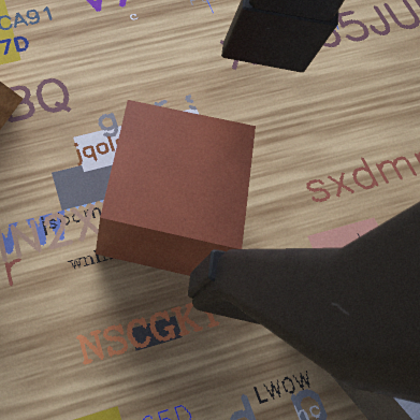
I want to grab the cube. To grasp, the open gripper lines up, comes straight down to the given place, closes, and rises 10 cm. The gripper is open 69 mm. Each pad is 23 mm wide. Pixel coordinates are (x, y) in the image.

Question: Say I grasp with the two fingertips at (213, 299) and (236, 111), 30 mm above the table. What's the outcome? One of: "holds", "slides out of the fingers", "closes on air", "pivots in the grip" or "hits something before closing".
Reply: holds
